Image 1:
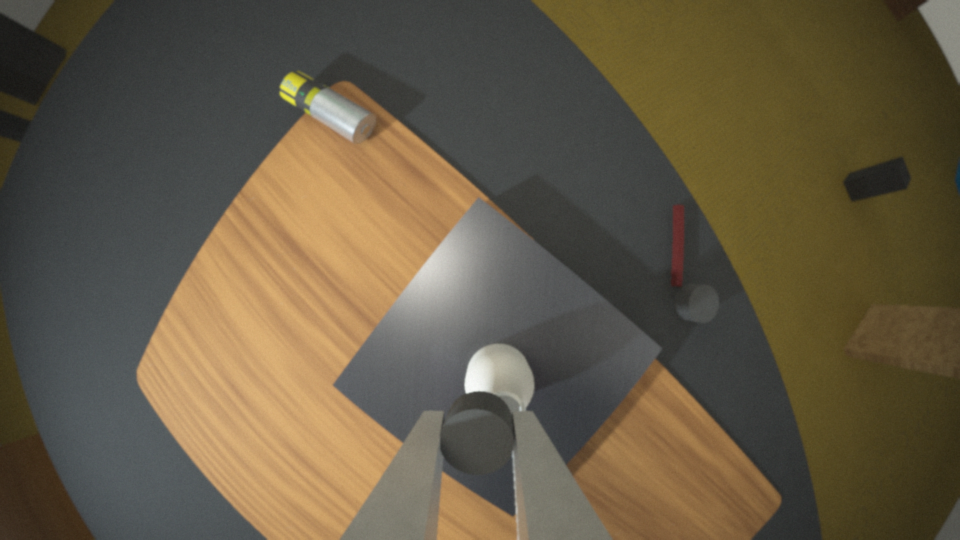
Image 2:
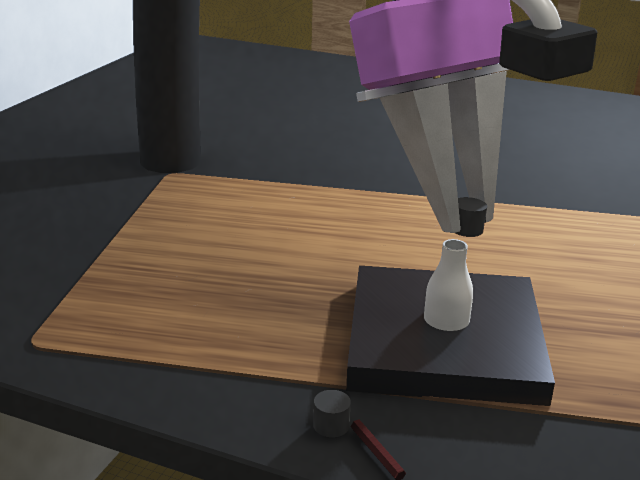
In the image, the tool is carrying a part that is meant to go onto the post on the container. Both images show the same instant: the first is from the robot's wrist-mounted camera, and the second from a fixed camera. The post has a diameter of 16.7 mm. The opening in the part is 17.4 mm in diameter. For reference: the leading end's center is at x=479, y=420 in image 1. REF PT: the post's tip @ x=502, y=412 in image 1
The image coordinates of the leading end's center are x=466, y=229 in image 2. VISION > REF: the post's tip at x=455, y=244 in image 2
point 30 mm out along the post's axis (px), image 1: x=507, y=447
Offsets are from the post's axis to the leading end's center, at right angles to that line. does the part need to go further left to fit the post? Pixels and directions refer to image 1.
no
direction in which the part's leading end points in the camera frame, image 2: [-0.05, 0.89, 0.45]
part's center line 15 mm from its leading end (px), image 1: x=477, y=438
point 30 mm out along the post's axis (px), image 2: x=459, y=204
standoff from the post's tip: 9.4 mm
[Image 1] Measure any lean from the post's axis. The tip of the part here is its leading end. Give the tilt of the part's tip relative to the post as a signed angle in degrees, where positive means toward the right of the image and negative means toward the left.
+2.1°
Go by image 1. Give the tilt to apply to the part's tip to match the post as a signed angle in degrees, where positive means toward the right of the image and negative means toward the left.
-2.1°
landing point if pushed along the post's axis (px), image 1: x=480, y=411
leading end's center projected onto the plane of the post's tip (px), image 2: x=465, y=242
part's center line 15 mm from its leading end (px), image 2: x=469, y=209
